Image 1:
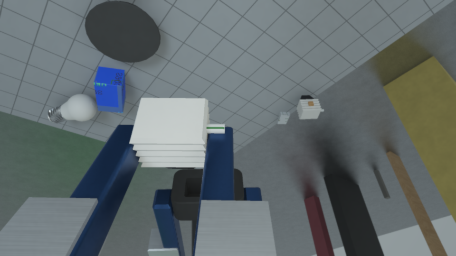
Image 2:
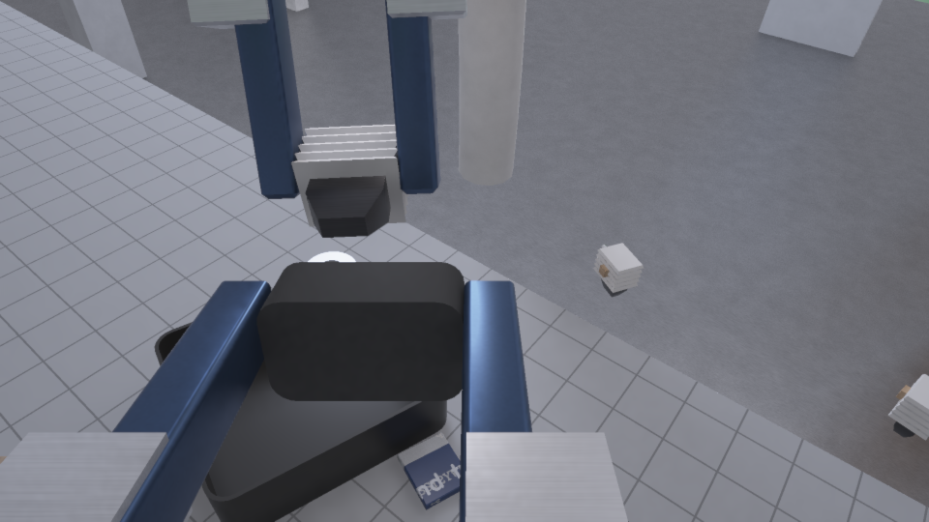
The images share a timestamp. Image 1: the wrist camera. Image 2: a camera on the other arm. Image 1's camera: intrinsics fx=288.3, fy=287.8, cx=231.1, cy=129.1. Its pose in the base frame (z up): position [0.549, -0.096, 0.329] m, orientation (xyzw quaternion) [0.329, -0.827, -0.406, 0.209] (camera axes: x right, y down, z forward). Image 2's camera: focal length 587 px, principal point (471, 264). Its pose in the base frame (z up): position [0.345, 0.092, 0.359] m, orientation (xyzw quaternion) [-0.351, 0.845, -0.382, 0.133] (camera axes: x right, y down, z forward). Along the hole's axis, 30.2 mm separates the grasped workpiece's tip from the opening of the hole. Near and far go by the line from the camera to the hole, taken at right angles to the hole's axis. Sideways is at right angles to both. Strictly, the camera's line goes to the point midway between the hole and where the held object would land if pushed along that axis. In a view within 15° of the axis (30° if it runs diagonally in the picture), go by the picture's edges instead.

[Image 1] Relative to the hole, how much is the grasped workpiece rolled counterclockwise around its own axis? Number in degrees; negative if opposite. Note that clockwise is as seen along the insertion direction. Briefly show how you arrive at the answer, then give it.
Across its leading end, its midline runs from (169, 162) to (194, 163)
Matched to the hole, that would run from (169, 163) to (194, 162)
So it's rolled about 2° clockwise
So: -2
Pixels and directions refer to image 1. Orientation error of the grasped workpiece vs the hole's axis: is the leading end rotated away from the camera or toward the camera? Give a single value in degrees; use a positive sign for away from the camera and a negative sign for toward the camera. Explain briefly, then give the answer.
If it were straight, the grasped workpiece would be seen about 44° from end-on
It's seen about 31° from end-on
Its back end leans 44 - 31 = 13° toward the camera, so its leading end points away from the camera
So: +13
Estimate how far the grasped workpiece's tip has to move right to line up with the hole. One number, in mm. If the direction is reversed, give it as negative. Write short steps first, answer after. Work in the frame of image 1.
Leading end at (181, 162), hole at (205, 186)
Gap along the axis ≈ 30.2 mm
Pushed straight in, it lands at (186, 196)
Its miss has a component of 20.2 px left
Scale that way ≈ 1.59 px/mm
Offset = 20.2 / 1.59 = 12.7 mm
So: +12.7
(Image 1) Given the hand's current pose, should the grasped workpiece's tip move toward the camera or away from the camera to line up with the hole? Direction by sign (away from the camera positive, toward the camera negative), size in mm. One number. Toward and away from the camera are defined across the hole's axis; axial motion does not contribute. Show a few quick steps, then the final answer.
Image 1: leading end at (181, 162), hole at (205, 186)
Image 2: leading end at (343, 227), hole at (369, 302)
Let g be the gap along the axis, d the offset away from image 1's camera, and s the offset to the right in image 1
s ≈ -12.7 mm
In image 1 it looks 14.0 mm out along the axis: 0.62 g + 0.78 d + 0.04 s = 14.0
In image 2 it looks 19.3 mm out along the axis: 0.56 g - 0.82 d + 0.15 s = 19.3
Solving: g = 30.1 mm, d = -5.3 mm
So: +5.3
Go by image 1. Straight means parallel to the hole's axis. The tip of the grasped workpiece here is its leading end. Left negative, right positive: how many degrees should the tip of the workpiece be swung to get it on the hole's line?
-3°
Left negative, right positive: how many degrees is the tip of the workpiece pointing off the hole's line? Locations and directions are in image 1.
3°
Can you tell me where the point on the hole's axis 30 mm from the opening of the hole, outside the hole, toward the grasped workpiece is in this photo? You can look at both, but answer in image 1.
(203, 153)
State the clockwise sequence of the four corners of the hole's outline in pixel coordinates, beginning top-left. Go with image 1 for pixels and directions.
(186, 177), (226, 177), (226, 196), (184, 197)
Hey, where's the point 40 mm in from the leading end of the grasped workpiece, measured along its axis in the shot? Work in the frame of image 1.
(170, 117)
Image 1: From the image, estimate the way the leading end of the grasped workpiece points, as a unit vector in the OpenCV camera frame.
[-0.01, 0.60, 0.80]
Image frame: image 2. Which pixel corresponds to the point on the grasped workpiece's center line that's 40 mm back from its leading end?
(359, 156)
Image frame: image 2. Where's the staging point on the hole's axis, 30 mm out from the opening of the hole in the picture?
(384, 248)
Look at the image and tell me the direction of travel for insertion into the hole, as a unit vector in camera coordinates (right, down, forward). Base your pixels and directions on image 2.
[0.00, 0.48, -0.88]
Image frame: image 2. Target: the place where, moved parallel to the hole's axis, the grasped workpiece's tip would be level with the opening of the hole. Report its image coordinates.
(320, 278)
